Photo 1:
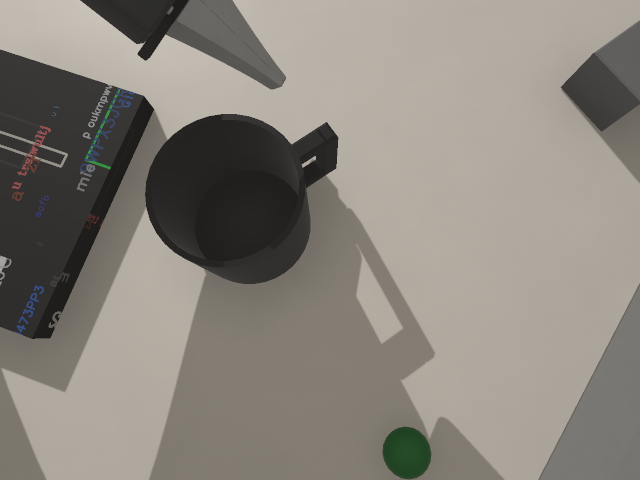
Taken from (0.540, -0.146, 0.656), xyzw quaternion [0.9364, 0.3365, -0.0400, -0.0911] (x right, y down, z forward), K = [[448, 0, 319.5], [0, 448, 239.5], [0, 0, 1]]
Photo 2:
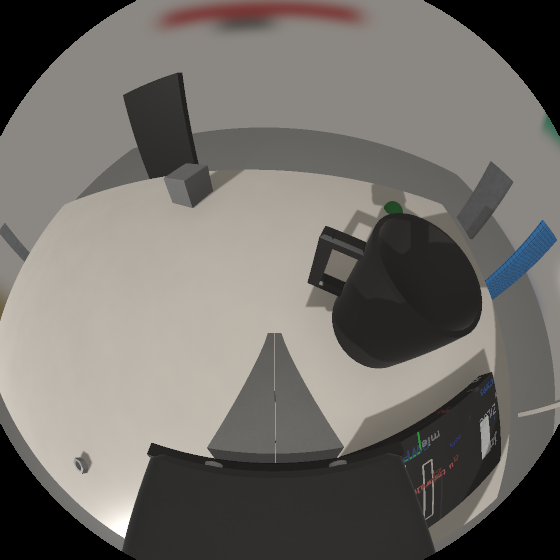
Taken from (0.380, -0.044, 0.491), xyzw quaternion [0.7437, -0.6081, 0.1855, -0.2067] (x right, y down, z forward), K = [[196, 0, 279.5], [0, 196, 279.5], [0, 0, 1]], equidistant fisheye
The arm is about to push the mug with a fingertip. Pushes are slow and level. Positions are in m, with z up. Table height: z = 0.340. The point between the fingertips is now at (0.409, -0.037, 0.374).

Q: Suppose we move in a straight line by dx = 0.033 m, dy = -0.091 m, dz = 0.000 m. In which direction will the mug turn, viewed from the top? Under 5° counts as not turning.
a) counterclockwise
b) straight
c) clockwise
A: a

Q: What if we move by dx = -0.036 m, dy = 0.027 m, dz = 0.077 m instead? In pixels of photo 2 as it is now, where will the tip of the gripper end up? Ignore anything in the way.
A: (132, 370)

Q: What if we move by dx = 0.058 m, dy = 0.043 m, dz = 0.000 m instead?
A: (236, 256)
